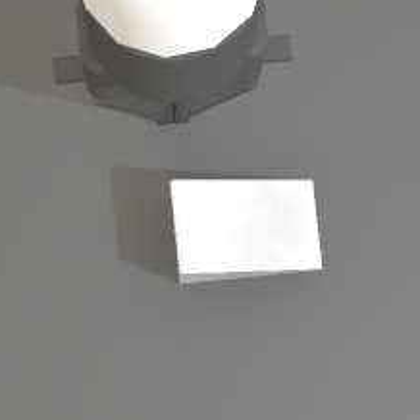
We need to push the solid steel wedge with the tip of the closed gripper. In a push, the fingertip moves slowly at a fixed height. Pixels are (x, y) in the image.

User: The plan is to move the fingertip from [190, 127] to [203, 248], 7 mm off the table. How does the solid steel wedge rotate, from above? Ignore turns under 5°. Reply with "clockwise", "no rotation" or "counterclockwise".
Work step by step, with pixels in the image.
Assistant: In the image, it goes mostly down.
The center of mass is at [226, 230].
The push's line passes left of the center of mass.
Pushing down, left of the center of mass, turns it counterclockwise.
Answer: counterclockwise
